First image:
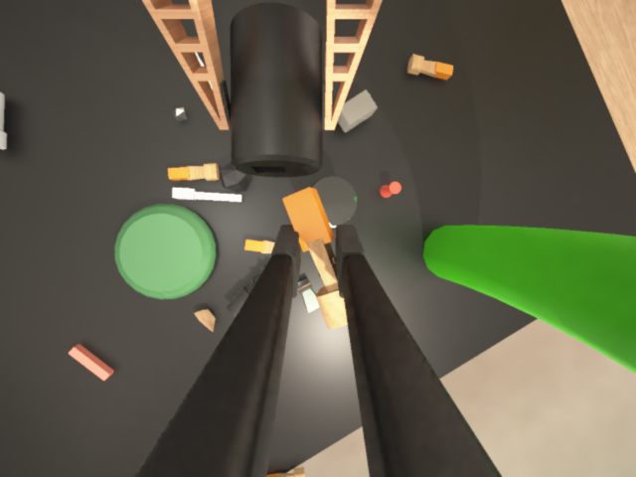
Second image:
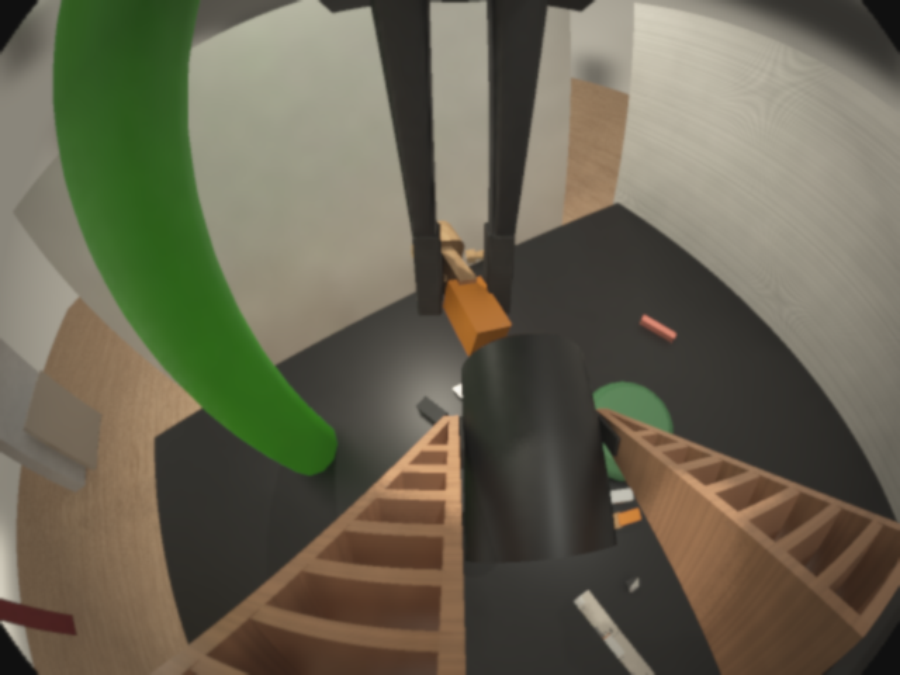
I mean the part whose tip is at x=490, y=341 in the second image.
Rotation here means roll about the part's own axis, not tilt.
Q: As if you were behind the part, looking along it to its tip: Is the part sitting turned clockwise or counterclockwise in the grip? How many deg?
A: 11 degrees counterclockwise
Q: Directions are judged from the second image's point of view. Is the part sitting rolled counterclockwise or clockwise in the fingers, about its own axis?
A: clockwise
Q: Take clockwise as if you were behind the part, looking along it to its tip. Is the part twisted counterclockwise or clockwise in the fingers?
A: counterclockwise
